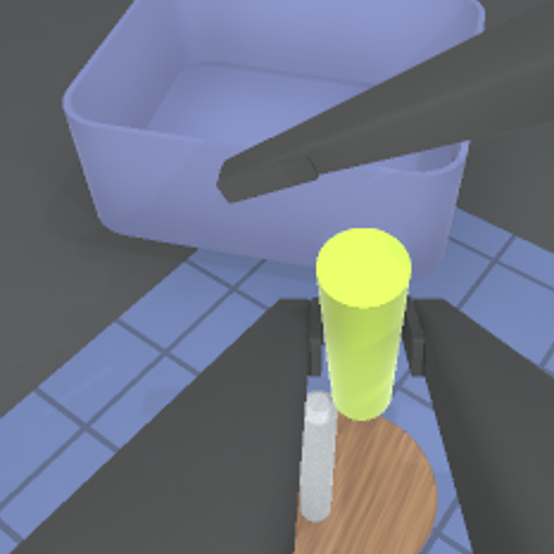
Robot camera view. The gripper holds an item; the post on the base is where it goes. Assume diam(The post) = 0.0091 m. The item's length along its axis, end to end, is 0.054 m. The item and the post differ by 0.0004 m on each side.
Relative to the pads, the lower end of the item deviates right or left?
Right

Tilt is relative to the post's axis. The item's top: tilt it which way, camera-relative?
Away from the camera.

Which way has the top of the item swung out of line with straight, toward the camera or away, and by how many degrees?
Toward the camera, 9°

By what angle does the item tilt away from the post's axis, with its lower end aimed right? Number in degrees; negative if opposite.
+3

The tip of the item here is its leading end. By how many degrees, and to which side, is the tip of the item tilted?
3° to the right

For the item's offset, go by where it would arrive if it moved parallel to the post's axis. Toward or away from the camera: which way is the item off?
Away from the camera

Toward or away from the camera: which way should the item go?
Toward the camera

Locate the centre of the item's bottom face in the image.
(361, 392)

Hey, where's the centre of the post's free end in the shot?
(318, 402)

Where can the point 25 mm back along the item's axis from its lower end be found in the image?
(362, 344)

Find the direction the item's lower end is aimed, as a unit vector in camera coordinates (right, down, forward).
[0.03, 0.48, 0.87]

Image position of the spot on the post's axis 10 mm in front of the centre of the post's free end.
(319, 379)

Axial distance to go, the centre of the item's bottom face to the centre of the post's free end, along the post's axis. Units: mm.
1.2 mm

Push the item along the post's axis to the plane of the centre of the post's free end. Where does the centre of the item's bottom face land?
(361, 395)

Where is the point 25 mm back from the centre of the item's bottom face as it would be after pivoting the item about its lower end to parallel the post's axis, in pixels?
(369, 328)
